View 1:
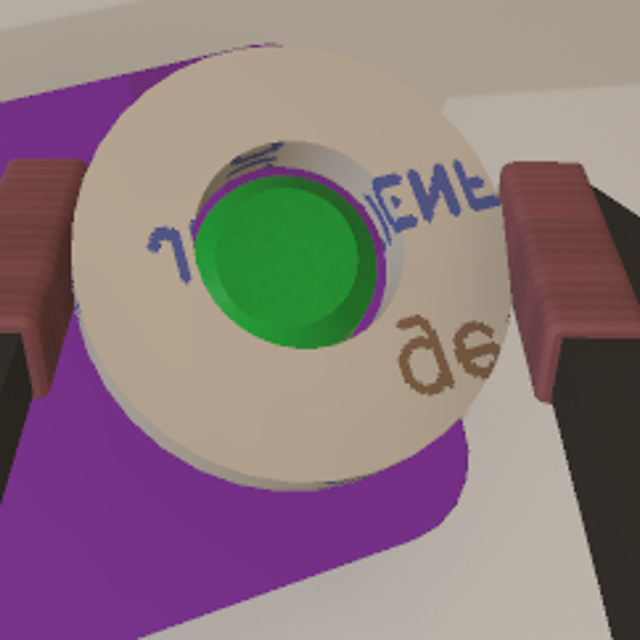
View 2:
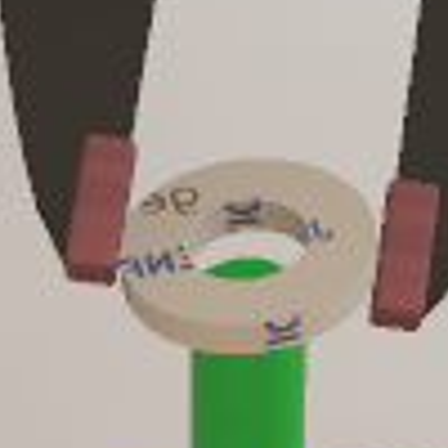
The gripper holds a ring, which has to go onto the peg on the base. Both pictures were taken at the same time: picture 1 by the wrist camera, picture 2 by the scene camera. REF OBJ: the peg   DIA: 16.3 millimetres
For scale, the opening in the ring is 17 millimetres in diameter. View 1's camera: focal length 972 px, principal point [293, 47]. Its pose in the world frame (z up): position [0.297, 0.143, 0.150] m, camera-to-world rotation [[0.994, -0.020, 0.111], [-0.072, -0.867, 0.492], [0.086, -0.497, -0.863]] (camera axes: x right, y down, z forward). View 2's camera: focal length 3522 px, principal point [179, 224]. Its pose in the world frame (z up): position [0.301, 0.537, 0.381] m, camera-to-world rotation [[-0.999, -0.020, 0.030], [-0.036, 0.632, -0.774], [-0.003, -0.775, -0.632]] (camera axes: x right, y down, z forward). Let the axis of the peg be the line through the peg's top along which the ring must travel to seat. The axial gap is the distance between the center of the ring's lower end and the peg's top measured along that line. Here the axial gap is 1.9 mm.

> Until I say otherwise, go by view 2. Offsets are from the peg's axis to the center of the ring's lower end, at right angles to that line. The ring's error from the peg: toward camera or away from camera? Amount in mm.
Away from camera, 1 mm.
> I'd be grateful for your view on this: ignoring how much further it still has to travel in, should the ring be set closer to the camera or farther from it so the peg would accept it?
closer
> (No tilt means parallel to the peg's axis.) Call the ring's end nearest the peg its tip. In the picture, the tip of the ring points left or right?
right
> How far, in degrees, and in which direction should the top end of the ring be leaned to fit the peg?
6° to the right
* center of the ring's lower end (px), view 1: [288, 260]
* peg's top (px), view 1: [287, 255]
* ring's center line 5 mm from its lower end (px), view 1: [299, 241]
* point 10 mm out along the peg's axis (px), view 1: [297, 214]
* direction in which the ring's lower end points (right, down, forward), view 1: [-0.19, 0.50, 0.85]
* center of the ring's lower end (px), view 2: [250, 269]
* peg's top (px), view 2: [248, 285]
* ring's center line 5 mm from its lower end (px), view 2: [246, 241]
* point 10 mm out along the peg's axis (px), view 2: [249, 229]
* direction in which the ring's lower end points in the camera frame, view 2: [0.10, 0.77, 0.63]
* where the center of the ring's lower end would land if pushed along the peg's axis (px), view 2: [250, 280]
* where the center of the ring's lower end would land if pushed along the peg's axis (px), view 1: [286, 267]
